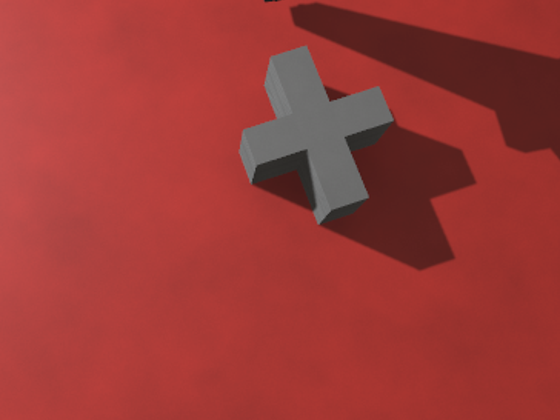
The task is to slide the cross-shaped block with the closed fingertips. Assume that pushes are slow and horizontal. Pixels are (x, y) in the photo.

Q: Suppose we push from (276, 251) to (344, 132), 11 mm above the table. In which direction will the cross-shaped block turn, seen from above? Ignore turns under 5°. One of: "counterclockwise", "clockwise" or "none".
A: counterclockwise
